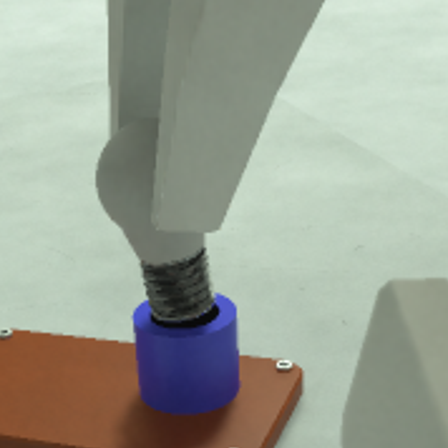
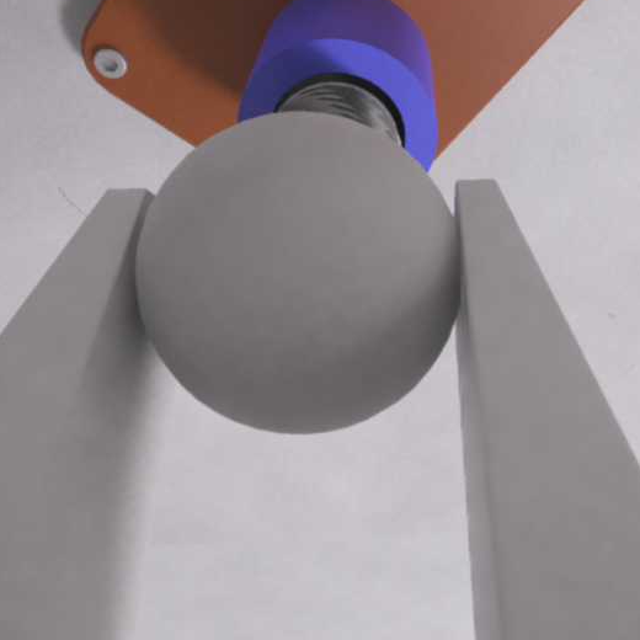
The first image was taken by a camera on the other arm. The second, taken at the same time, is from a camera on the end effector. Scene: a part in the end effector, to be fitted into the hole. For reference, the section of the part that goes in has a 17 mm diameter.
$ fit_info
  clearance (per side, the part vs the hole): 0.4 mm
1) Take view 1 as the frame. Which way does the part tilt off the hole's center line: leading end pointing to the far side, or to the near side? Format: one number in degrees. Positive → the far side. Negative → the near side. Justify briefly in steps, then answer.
If it were straight, the part would be seen about 63° from end-on
It's seen about 61° from end-on
Its back end leans 63 - 61 = 2° to the near side, so its leading end points to the far side
So: 2
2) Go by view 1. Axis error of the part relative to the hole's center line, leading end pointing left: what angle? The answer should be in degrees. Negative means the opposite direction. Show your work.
Leading end at (183, 305)
30 mm back along its center line: (159, 197)
If it were straight, that would be at (176, 192)
The difference has a component of 16.7 px left
At about 4.25 px/mm, that's 16.7 / 4.25 = 3.9 mm
Its back end leans asin(3.9 / 30) = 7° that way, so its leading end points right
So: -7
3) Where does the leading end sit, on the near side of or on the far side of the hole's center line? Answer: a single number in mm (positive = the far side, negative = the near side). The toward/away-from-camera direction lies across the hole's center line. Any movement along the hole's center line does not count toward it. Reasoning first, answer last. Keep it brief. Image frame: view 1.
View 1: leading end at (183, 305), hole at (184, 312)
View 2: leading end at (336, 143), hole at (338, 136)
Let g be the gap along the axis, d the offset away from view 1's camera, and s the offset to the right in view 1
s ≈ -0.1 mm
In view 1 it looks 1.8 mm out along the axis: 0.89 g + 0.45 d = 1.8
In view 2 it looks -0.2 mm across the axis (right is positive): 0.99 d - 0.13 s = -0.2
Solving: g = 2.1 mm, d = -0.2 mm
So: -0.2
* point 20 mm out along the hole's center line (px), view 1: (179, 239)
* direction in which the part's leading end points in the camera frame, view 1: [0.24, 0.80, 0.55]
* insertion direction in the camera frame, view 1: [0.11, 0.84, 0.53]
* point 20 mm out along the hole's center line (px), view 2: (327, 218)
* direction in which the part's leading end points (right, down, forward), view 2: [-0.03, -0.48, 0.88]
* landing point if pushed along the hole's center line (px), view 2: (337, 136)
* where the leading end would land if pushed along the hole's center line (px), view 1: (184, 313)
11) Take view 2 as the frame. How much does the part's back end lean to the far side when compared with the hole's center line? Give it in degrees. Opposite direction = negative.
-8
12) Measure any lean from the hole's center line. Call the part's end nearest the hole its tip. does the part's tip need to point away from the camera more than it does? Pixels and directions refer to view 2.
no
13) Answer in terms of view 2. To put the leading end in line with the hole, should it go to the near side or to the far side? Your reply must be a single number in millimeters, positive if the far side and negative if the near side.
0.1
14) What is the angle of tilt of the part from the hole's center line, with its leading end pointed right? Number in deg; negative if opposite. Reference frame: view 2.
2
